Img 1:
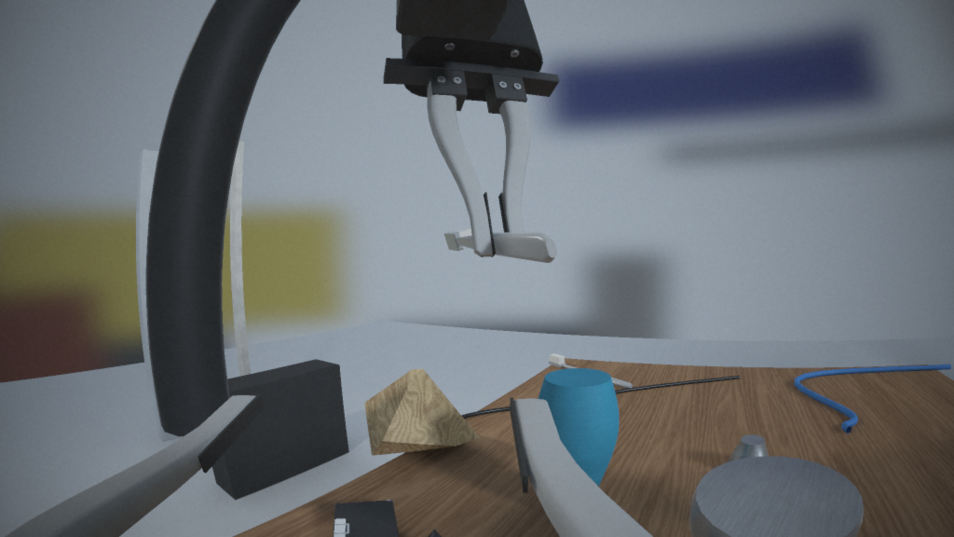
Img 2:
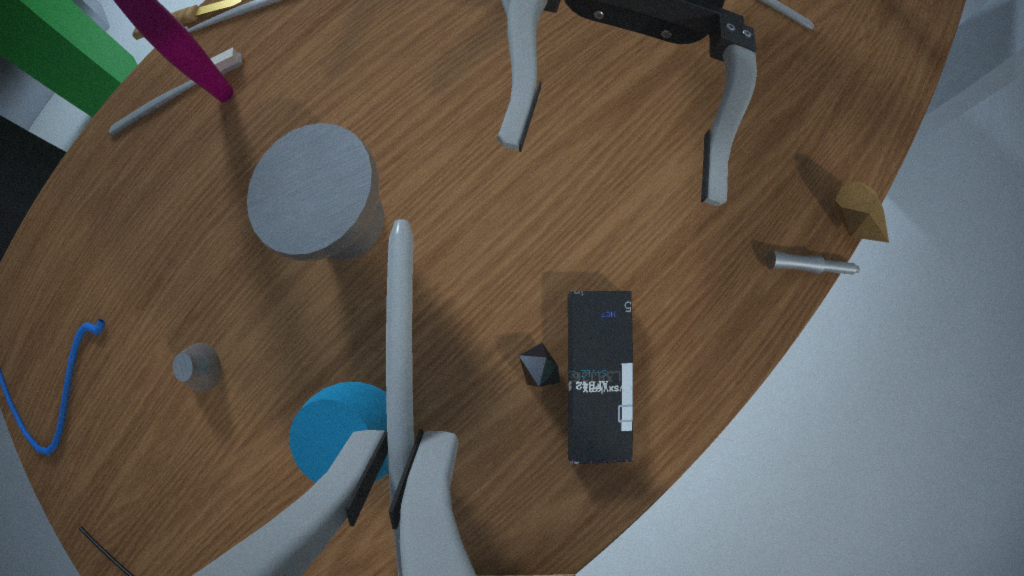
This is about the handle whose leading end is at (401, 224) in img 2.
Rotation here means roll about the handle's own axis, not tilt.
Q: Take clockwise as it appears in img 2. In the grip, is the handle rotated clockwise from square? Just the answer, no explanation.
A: Yes

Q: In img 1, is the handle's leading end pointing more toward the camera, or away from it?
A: Toward
